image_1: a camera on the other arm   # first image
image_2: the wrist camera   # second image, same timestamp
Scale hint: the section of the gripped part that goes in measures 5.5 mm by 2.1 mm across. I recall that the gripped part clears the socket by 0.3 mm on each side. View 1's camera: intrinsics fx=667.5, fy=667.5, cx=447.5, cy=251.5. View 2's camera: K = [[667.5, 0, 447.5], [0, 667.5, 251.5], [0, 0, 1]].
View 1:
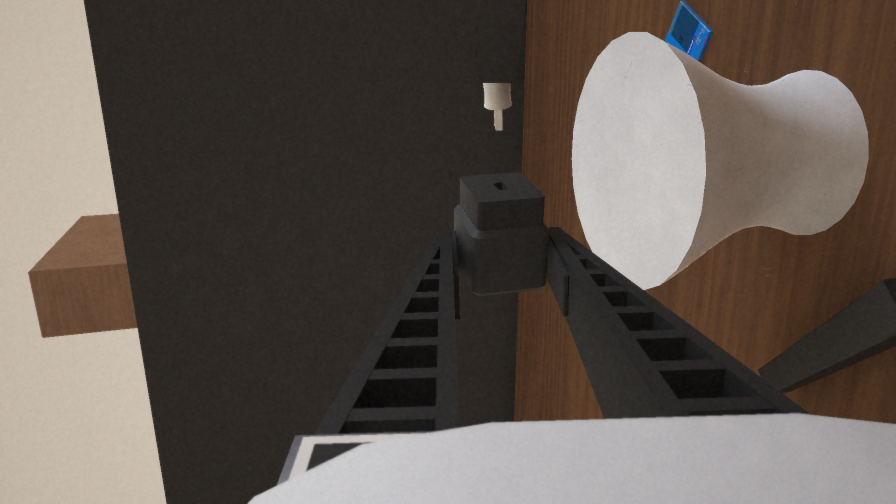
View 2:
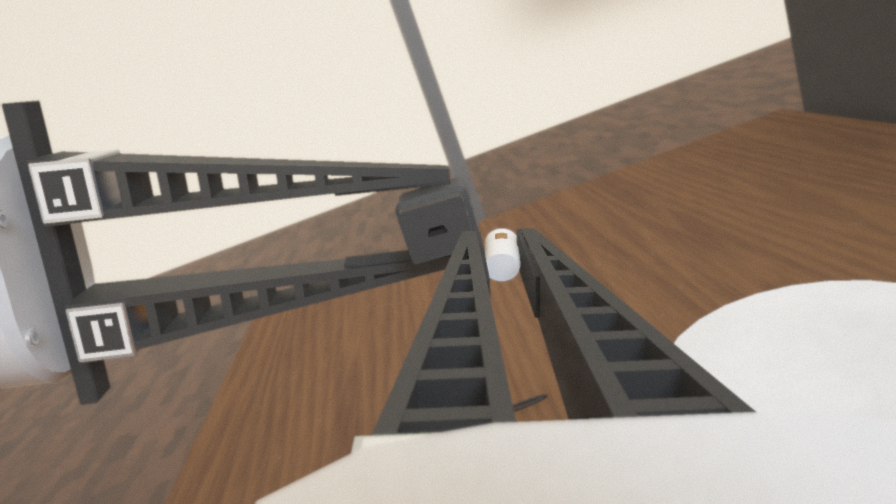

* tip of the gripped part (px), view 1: (498, 128)
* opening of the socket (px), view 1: (500, 186)
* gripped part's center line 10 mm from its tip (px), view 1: (497, 89)
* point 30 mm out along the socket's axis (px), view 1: (504, 58)
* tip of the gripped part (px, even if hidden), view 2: (501, 237)
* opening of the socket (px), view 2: (437, 230)
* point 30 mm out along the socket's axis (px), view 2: (434, 262)
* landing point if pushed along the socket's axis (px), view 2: (499, 228)
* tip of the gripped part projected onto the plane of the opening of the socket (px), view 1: (497, 164)
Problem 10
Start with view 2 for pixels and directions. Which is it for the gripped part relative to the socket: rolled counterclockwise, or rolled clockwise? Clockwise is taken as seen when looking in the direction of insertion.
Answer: clockwise
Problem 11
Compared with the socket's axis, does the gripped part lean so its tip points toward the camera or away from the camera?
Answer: away
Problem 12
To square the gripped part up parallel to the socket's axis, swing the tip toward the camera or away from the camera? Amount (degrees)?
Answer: toward, 4°
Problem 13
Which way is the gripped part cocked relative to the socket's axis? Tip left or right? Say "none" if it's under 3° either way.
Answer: right
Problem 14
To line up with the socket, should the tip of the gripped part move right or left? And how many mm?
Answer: left, 18.2 mm
